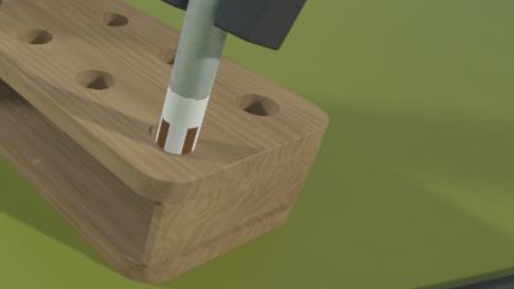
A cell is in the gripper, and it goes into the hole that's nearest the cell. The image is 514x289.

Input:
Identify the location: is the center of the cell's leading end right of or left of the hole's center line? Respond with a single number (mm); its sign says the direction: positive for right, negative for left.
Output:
1.3

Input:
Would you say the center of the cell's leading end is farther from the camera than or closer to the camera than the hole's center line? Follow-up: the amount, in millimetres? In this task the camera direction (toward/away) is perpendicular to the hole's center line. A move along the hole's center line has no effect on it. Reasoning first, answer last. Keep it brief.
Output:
Tip at (174, 144), hole at (172, 134)
Gap along the axis ≈ 0.2 mm
Pushed straight in, it lands at (174, 144)
Its miss has a component of 9.8 px closer to the camera
Scale that way ≈ 1.92 px/mm
Offset = 9.8 / 1.92 = 5.1 mm
Answer: 5.1 mm closer
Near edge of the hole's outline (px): (169, 146)
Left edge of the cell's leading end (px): (156, 140)
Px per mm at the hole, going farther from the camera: 1.9
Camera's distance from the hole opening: 17.8 cm
